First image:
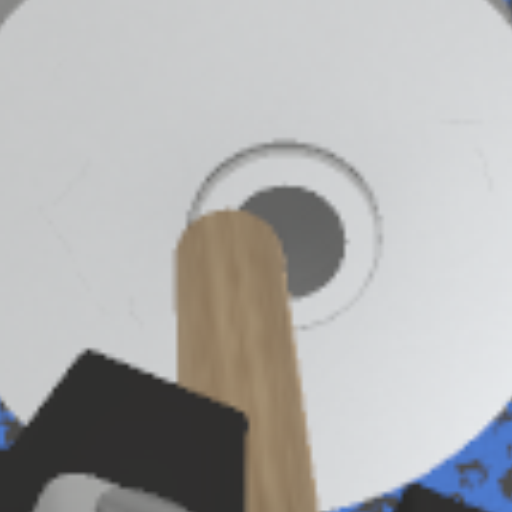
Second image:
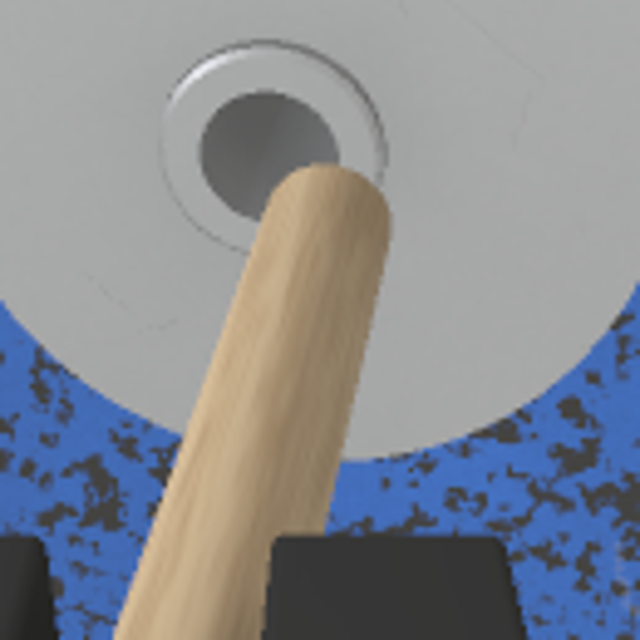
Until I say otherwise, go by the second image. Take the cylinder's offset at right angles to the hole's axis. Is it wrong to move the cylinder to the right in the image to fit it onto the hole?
Yes

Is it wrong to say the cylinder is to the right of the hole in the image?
No

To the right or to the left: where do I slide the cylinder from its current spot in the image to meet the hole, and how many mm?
To the left, 4.3 mm
